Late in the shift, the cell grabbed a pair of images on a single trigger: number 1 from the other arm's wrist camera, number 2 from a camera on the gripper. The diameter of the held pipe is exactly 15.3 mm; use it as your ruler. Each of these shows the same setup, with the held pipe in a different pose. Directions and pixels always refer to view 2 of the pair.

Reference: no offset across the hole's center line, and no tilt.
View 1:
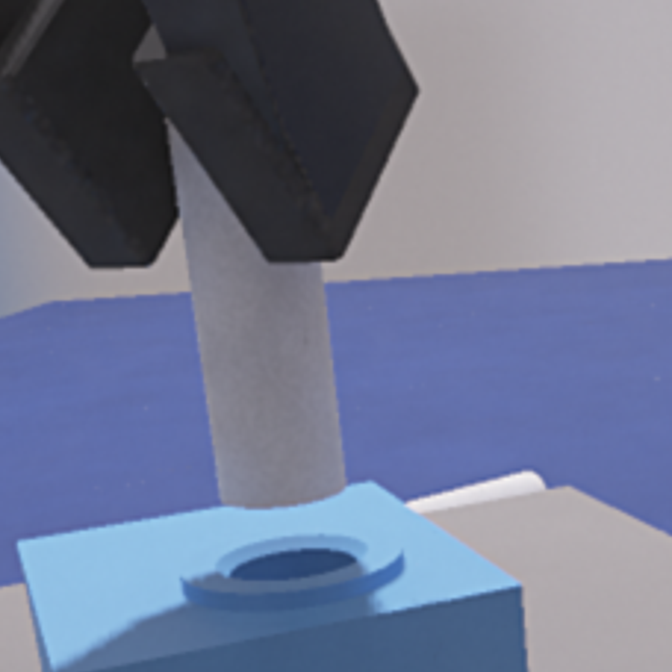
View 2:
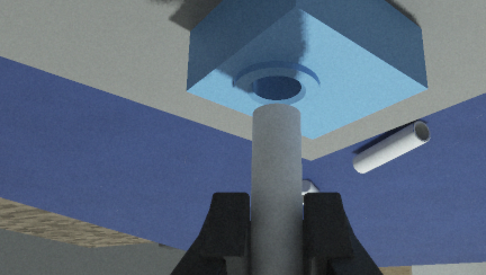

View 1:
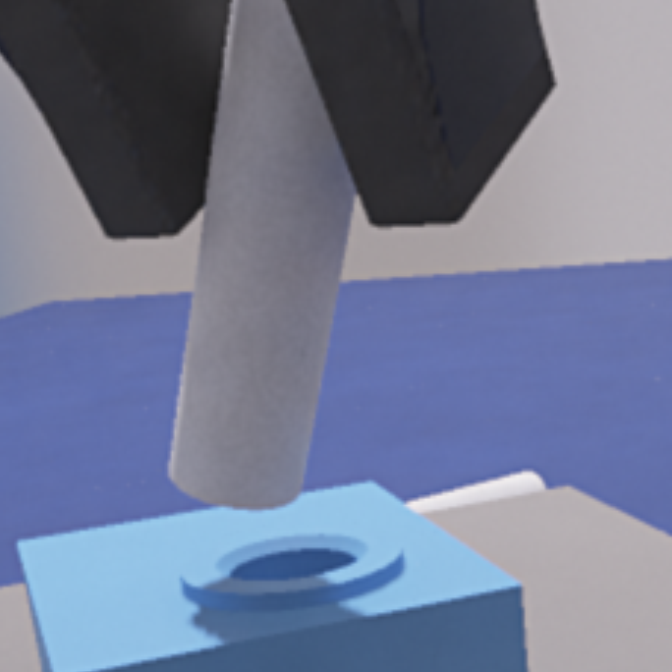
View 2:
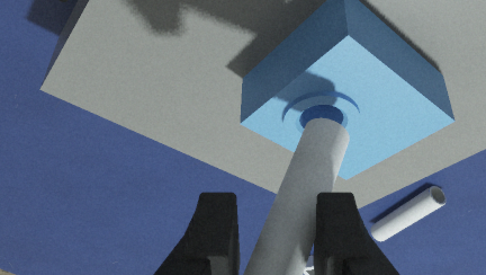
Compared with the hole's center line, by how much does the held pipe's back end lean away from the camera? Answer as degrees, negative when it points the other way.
-3
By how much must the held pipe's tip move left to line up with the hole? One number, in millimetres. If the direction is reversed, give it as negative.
2
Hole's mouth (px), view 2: [321, 122]

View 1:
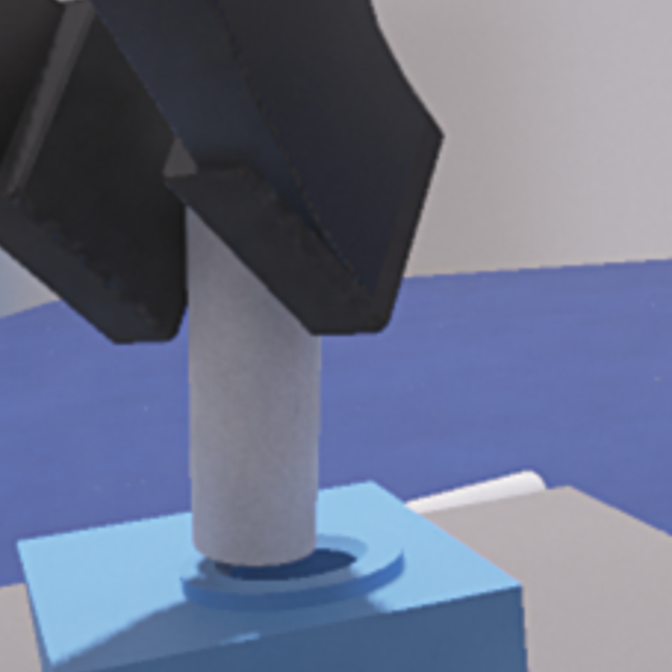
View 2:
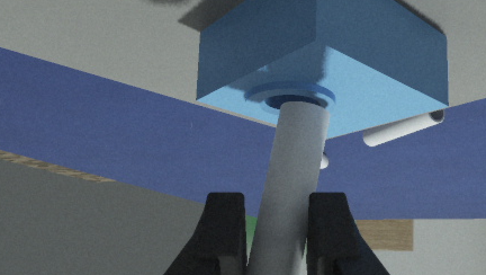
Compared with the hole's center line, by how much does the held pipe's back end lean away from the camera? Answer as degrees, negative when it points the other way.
-1
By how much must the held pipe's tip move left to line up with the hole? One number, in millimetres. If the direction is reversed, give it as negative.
5
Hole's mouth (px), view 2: [290, 106]

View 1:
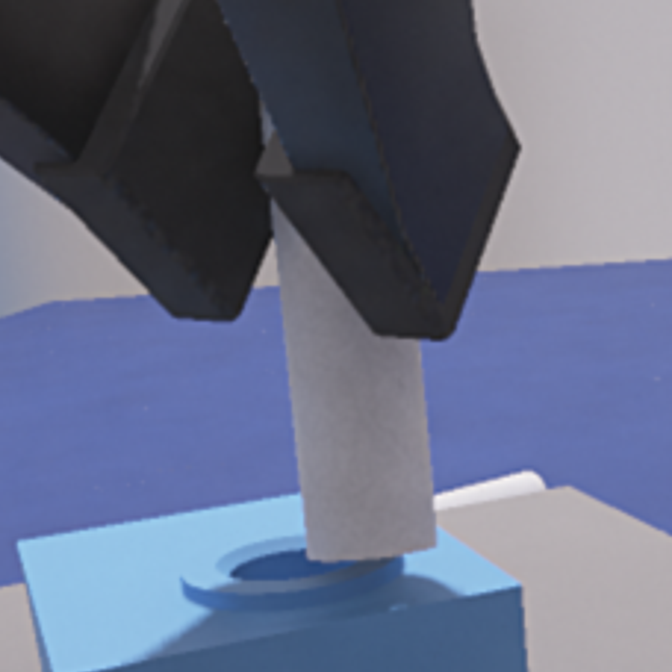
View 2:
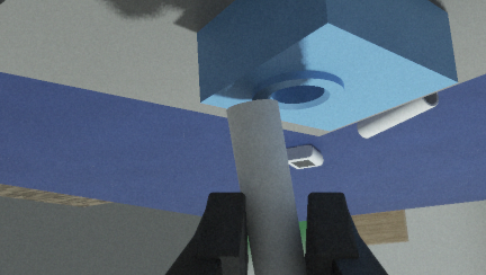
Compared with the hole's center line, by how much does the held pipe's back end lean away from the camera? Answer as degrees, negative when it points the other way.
9
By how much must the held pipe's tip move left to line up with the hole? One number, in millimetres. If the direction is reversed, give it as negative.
-14
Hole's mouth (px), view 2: [298, 98]

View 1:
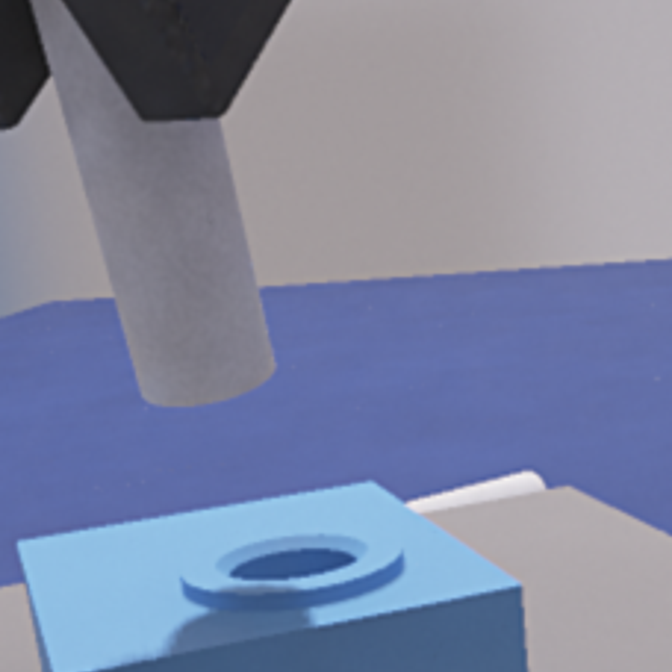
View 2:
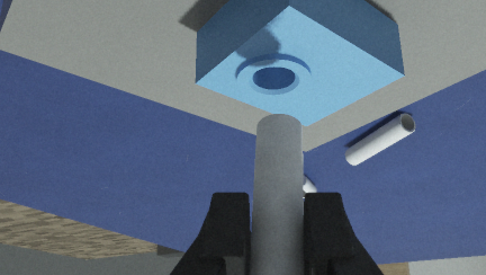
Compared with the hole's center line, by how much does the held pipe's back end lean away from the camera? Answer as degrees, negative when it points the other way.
-13
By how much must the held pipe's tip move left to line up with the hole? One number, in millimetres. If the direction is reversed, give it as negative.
1
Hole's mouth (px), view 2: [274, 81]
